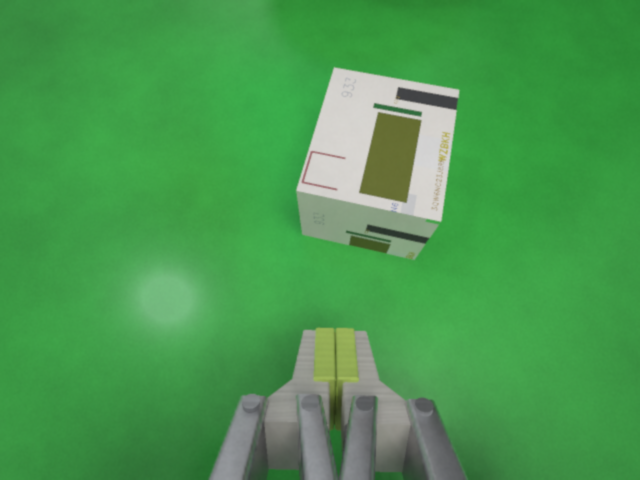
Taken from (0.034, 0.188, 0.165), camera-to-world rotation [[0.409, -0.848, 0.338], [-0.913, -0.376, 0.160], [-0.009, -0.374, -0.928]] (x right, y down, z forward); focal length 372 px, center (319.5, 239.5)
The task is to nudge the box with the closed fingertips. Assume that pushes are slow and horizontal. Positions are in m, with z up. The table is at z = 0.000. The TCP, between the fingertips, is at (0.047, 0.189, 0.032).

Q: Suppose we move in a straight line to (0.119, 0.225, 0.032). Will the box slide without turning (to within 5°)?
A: No

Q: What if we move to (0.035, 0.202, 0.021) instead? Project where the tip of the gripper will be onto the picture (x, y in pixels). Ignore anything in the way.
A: (287, 370)

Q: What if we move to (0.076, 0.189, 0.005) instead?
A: (359, 294)

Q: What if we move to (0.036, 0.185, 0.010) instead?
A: (333, 388)
